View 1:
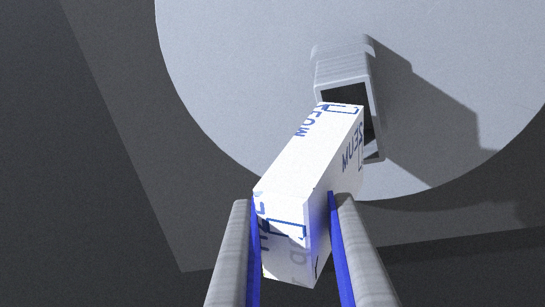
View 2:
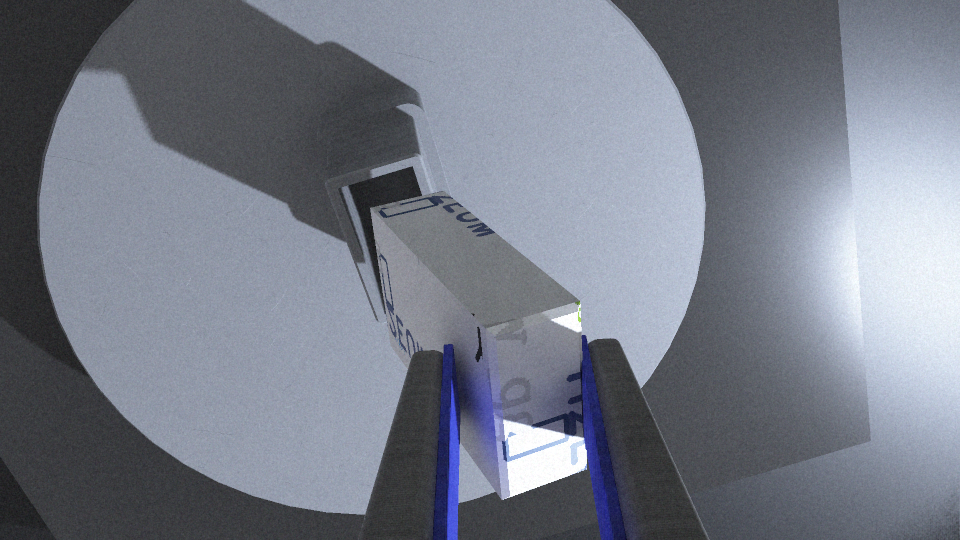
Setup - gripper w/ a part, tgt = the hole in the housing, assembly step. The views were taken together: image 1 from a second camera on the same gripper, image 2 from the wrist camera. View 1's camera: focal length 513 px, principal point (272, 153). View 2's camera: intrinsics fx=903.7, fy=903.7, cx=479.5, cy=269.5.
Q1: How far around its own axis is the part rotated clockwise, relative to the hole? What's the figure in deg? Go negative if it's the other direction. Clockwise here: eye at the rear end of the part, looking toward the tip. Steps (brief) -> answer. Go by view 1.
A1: Across its tip, its midline runs from (325, 139) to (361, 144)
Matched to the hole, that would run from (325, 142) to (361, 141)
So it's rolled about 11° clockwise
So: 11

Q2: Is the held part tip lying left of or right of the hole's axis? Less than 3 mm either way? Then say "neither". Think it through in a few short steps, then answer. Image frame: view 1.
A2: Tip at (343, 141), hole at (350, 124)
Gap along the axis ≈ 9.5 mm
Pushed straight in, it lands at (343, 125)
Its miss has a component of 7.5 px left
Scale that way ≈ 3.72 px/mm
Offset = 7.5 / 3.72 = 2.0 mm
So: neither

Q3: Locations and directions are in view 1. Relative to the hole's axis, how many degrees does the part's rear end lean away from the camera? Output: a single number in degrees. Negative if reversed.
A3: 2

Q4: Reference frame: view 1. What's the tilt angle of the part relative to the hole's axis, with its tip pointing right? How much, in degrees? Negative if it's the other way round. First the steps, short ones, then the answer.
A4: Tip at (343, 141)
30 mm back along its center line: (302, 210)
If it were straight, that would be at (343, 210)
The difference has a component of 41.4 px left
At about 4.82 px/mm, that's 41.4 / 4.82 = 8.6 mm
Its rear end leans asin(8.6 / 30) = 17° that way, so its tip points right
So: 17

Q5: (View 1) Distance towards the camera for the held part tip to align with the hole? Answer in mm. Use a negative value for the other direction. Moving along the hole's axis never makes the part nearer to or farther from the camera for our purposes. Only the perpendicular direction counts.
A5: 0.1

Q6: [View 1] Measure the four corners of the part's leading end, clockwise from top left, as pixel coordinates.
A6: (324, 103), (361, 106), (361, 178), (326, 173)

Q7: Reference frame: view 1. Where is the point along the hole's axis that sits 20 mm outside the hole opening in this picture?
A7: (351, 162)

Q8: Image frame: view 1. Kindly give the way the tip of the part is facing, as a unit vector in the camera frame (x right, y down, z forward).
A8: [0.39, -0.50, 0.77]

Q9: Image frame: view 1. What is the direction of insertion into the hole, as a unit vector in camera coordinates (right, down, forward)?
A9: [0.12, -0.49, 0.86]

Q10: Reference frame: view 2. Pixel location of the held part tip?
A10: (414, 268)

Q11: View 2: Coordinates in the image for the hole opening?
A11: (398, 243)

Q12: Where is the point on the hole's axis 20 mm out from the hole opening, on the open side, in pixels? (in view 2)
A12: (404, 305)

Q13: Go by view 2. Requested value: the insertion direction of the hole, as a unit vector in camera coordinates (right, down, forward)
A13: [-0.12, -0.45, 0.88]

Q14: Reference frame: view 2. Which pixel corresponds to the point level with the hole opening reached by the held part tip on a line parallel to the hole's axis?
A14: (411, 241)
